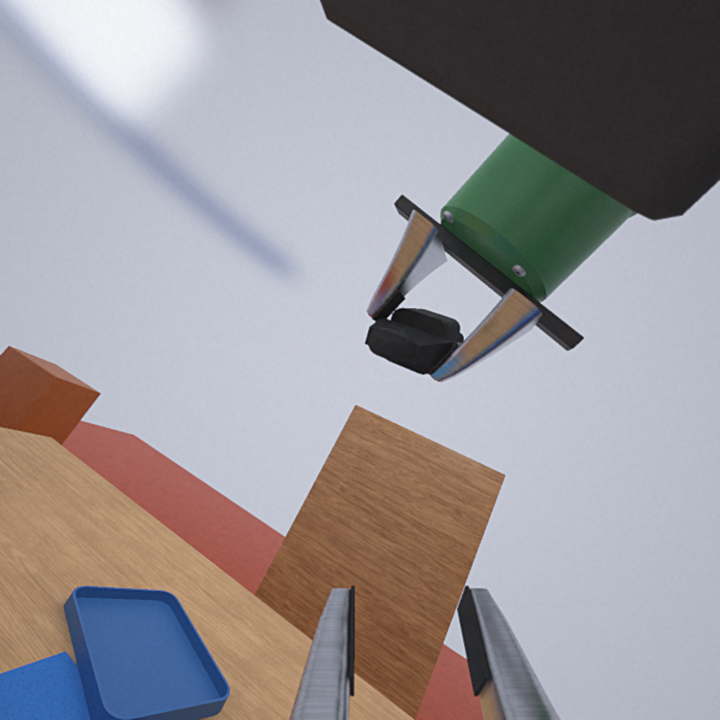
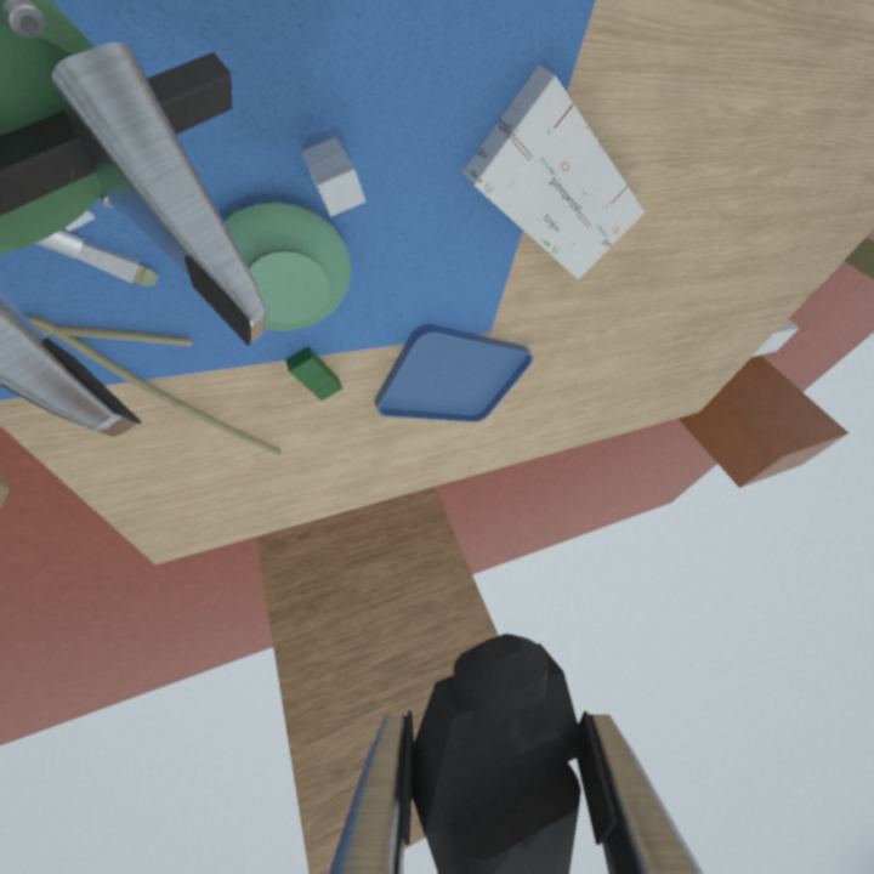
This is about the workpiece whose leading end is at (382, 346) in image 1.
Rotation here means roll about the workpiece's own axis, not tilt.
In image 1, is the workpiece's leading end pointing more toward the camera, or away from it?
Toward
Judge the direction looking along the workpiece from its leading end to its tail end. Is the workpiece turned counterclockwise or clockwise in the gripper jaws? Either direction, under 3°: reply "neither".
Counterclockwise
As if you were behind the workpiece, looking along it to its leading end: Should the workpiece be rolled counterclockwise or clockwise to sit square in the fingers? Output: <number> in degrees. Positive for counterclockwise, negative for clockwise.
23
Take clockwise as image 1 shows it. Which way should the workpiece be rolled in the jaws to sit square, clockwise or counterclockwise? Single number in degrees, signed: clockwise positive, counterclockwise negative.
23
